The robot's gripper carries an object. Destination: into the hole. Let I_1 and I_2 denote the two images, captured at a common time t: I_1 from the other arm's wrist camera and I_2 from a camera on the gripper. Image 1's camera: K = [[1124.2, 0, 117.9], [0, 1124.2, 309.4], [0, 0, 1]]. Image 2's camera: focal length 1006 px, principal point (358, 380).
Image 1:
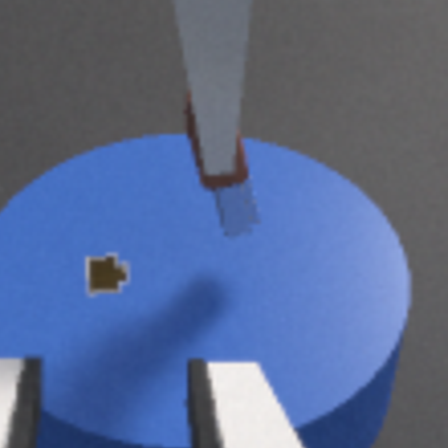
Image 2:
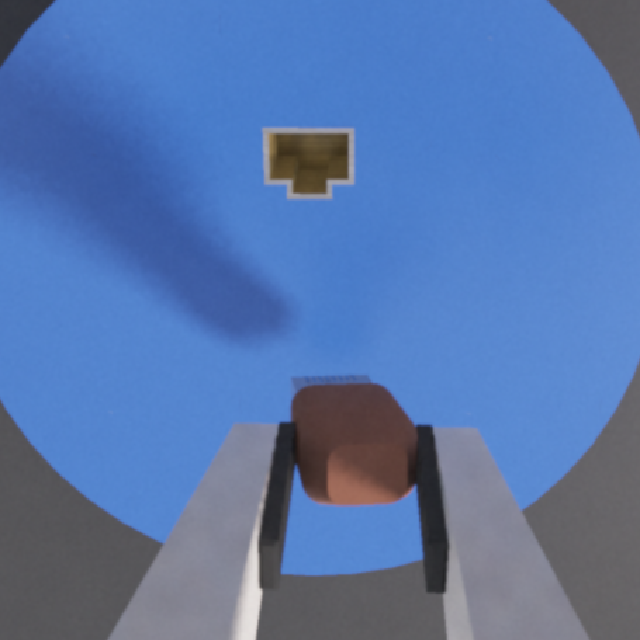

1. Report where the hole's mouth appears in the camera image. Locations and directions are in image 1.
(103, 274)

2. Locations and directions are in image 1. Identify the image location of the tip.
(237, 223)

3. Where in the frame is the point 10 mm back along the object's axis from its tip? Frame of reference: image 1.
(228, 189)

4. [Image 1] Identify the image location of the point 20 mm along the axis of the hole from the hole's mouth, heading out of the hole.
(97, 215)

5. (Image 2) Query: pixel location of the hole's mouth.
(308, 156)

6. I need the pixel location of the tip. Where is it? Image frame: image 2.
(328, 396)

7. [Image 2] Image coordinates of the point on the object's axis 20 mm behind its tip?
(347, 433)

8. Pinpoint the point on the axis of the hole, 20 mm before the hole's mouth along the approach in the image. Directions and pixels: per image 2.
(301, 192)

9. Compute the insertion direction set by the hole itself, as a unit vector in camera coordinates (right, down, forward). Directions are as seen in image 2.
[0.00, -0.43, 0.90]

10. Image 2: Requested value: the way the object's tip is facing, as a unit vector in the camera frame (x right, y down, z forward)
[-0.15, -0.23, 0.96]

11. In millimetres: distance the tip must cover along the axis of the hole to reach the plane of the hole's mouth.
12 mm

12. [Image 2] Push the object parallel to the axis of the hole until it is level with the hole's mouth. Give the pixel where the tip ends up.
(331, 364)

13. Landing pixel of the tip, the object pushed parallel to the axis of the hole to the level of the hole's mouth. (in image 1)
(236, 256)

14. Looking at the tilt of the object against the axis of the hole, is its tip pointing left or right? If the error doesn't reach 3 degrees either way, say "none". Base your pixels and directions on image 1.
right

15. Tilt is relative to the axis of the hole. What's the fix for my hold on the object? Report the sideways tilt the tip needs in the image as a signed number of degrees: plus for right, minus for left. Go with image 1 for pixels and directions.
-13°

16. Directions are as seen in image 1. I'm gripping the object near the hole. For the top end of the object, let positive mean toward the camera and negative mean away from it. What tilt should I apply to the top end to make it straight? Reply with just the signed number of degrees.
8

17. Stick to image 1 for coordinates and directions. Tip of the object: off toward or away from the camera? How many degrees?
Toward, 8°

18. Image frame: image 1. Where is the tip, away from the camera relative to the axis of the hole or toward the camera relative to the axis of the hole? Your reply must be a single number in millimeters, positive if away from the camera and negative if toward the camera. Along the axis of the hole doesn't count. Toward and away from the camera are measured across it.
5

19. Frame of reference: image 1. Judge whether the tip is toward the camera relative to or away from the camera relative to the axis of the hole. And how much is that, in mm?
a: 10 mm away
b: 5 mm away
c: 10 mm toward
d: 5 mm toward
b

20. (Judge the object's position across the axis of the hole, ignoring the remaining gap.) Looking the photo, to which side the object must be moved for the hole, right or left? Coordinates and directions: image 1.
Left

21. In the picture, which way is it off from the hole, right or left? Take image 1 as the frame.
right
